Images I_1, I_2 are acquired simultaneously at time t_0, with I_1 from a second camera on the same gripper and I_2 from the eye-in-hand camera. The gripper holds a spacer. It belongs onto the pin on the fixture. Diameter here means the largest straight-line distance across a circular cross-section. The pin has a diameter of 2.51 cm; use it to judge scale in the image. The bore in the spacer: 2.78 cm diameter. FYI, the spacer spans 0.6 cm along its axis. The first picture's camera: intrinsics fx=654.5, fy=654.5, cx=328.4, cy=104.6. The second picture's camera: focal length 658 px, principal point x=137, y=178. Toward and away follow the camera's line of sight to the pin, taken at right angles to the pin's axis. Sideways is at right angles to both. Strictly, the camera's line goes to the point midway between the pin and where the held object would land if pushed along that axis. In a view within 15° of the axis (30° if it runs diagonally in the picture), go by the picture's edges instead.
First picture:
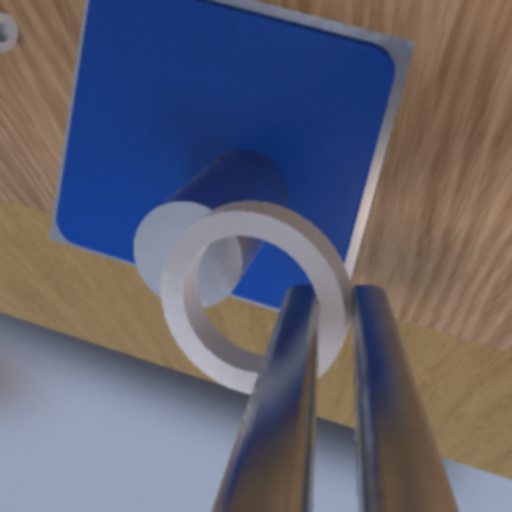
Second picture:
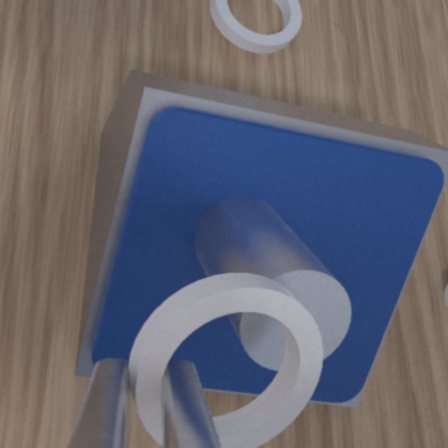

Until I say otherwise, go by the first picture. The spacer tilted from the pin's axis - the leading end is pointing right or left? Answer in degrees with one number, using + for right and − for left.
5

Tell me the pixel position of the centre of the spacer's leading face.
x=261, y=291

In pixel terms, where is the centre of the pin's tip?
x=187, y=255

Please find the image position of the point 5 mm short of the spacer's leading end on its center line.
x=251, y=302

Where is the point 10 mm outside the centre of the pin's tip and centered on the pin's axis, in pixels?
x=168, y=276

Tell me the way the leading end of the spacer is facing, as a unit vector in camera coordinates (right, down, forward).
[0.28, -0.18, 0.94]

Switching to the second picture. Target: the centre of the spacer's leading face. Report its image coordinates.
x=220, y=358

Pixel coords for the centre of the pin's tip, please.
x=296, y=322

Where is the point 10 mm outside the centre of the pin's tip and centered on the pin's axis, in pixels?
x=314, y=348

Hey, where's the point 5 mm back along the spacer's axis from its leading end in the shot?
x=230, y=373

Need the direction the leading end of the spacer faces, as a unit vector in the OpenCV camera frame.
[-0.25, -0.33, 0.91]

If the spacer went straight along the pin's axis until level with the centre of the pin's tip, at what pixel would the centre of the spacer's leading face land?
x=206, y=326

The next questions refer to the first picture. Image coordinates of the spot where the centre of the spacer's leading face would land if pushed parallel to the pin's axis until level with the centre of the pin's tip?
x=275, y=266
